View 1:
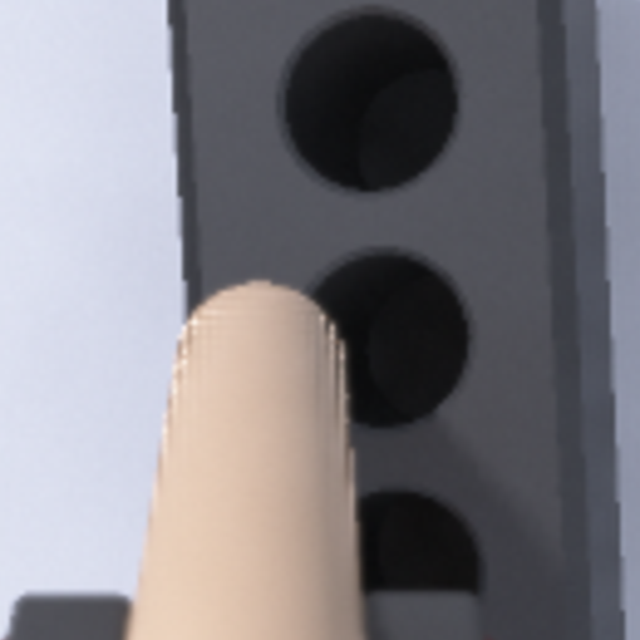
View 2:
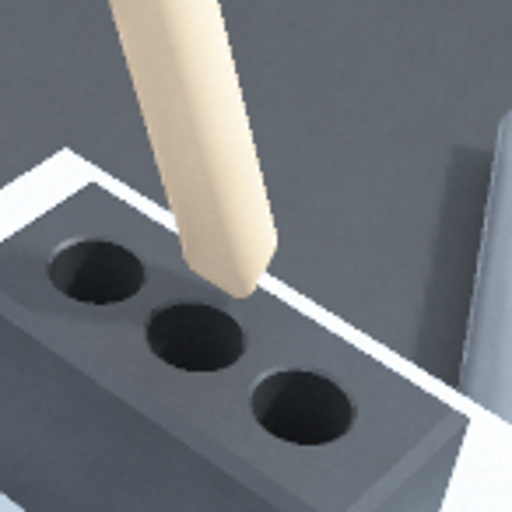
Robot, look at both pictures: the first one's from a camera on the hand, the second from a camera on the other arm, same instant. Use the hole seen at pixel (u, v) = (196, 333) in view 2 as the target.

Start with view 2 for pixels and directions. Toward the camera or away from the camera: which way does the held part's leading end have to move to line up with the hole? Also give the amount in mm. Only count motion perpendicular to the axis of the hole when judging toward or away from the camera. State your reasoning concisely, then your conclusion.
Tip at (242, 289), hole at (196, 333)
Gap along the axis ≈ 2.7 mm
Pushed straight in, it lands at (239, 304)
Its miss has a component of 36.2 px away from the camera
Scale that way ≈ 5.41 px/mm
Offset = 36.2 / 5.41 = 6.7 mm
So: 6.7 mm toward

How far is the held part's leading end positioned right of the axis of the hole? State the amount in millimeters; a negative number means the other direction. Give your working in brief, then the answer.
Tip at (242, 289), hole at (196, 333)
Gap along the axis ≈ 2.7 mm
Pushed straight in, it lands at (239, 304)
Its miss has a component of 37.9 px right
Scale that way ≈ 7.86 px/mm
Offset = 37.9 / 7.86 = 4.8 mm
So: 4.8

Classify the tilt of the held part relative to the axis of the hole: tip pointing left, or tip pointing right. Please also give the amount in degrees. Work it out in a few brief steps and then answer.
Tip at (242, 289)
30 mm back along its center line: (189, 96)
If it were straight, that would be at (275, 100)
The difference has a component of 85.3 px left
At about 8.65 px/mm, that's 85.3 / 8.65 = 9.9 mm
Its tail end leans asin(9.9 / 30) = 19° that way, so its tip points right
So: 19° right

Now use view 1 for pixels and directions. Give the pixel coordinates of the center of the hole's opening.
(381, 341)

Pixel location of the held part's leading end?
(260, 340)

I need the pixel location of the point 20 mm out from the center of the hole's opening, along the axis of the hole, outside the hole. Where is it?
(333, 334)

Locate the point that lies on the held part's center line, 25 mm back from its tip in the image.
(255, 444)

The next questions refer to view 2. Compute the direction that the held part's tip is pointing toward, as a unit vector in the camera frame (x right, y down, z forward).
[0.27, 0.74, 0.62]

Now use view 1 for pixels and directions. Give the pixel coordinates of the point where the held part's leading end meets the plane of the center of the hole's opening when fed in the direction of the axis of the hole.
(268, 341)
